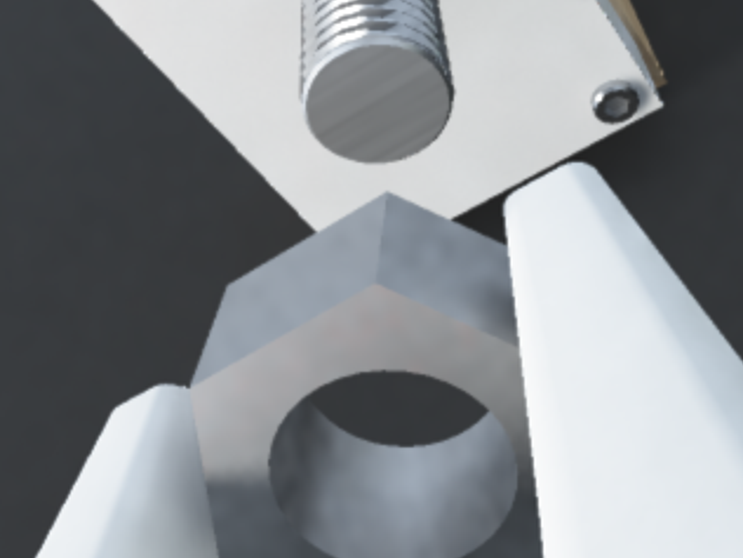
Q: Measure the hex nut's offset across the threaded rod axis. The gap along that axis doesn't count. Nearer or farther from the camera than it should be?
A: farther

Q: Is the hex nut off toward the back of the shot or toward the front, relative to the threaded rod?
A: Toward the back

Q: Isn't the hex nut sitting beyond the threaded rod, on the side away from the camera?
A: Yes

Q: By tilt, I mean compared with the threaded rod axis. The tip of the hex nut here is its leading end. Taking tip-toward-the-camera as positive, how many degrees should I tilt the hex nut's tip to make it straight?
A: 14 degrees

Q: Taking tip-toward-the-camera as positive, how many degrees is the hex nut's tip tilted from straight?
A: -14 degrees

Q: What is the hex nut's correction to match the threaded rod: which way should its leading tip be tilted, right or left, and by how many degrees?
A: Left, 5 degrees

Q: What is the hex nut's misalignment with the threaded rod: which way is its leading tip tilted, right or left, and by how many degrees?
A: Right, 5 degrees
